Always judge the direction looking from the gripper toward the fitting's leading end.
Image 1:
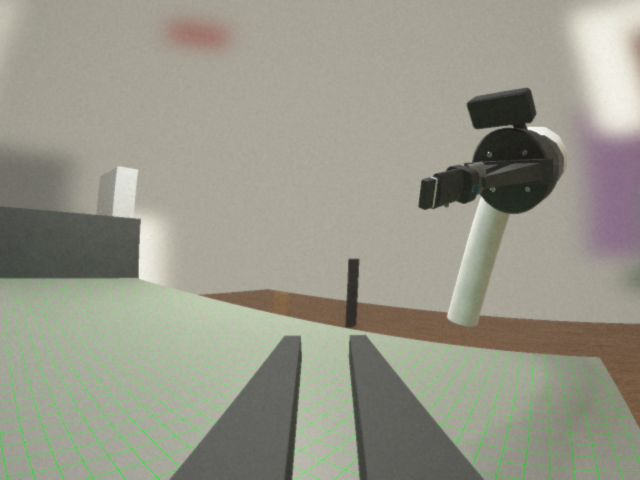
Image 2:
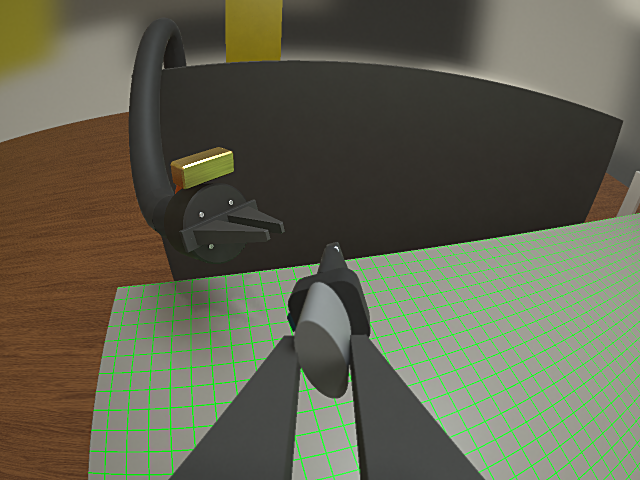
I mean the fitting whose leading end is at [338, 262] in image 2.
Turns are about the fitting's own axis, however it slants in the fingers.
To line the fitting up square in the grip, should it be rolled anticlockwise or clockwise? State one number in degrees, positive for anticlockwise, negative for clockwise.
-18

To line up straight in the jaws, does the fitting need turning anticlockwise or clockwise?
Clockwise

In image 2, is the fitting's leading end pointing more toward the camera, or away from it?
Away
